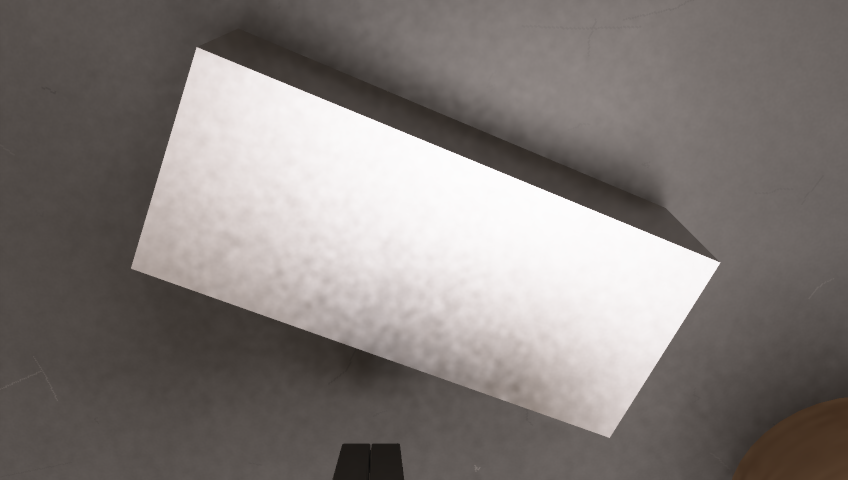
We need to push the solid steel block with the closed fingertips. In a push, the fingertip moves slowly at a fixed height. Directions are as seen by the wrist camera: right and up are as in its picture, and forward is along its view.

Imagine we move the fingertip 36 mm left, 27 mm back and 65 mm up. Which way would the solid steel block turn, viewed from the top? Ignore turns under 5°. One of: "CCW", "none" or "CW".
CW
